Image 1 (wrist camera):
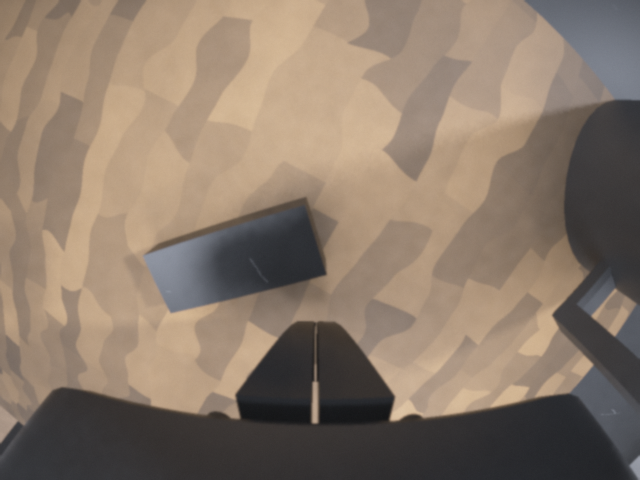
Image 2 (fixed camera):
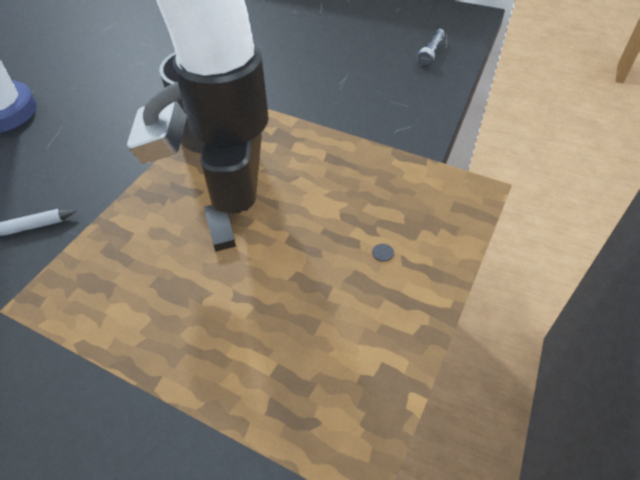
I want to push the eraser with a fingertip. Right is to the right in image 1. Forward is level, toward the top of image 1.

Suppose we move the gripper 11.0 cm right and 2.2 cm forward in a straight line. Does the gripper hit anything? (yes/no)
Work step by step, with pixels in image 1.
Path of the gripper's tip: (316, 326) to (585, 260)
Height above the table: 0.6 cm to 0.6 cm
After 2.4 cm, the body of the gripper hits the mug at (632, 394).
Answer: yes
